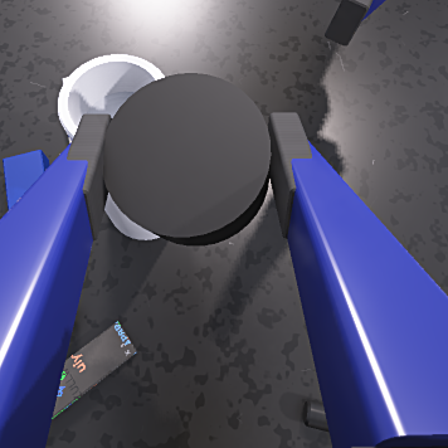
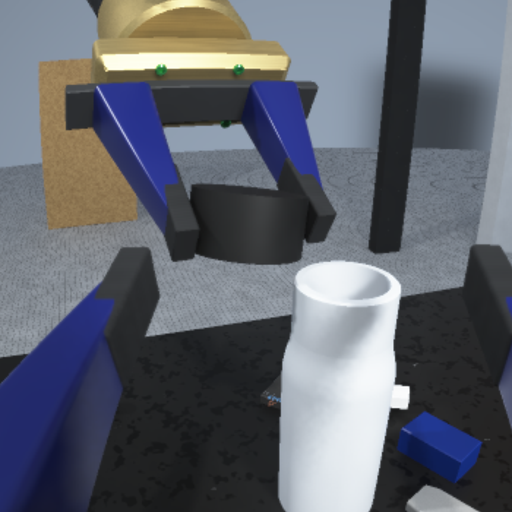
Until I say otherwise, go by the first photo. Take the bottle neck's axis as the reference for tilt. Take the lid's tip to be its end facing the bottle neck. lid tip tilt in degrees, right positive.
10

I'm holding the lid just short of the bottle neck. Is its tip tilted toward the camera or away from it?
Away from the camera.

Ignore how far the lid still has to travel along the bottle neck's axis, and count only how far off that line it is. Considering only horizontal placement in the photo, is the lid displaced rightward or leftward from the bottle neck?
It's displaced rightward.

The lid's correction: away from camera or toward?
Away from the camera.
